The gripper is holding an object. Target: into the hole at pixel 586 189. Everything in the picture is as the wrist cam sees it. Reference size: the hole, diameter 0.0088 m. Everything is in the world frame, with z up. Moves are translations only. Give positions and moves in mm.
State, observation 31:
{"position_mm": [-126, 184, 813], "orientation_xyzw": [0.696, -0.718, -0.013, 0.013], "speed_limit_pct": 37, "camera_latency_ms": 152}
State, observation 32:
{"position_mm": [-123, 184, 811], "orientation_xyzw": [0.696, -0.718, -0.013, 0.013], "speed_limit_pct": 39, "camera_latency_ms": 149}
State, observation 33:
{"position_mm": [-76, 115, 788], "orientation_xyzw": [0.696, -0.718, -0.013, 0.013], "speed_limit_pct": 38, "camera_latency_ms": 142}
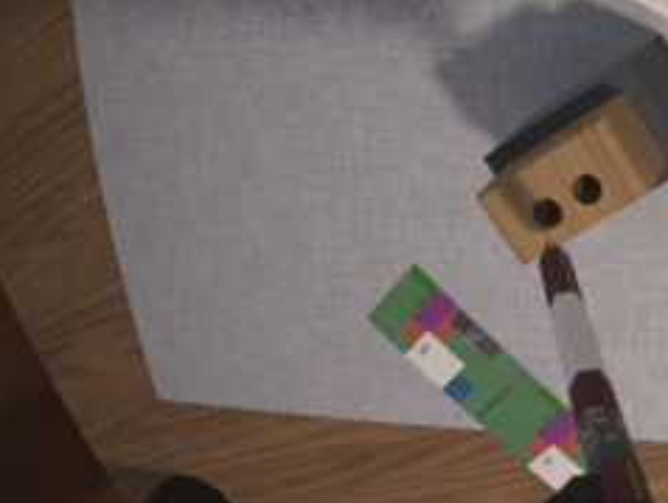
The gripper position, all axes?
[-76, 115, 788]
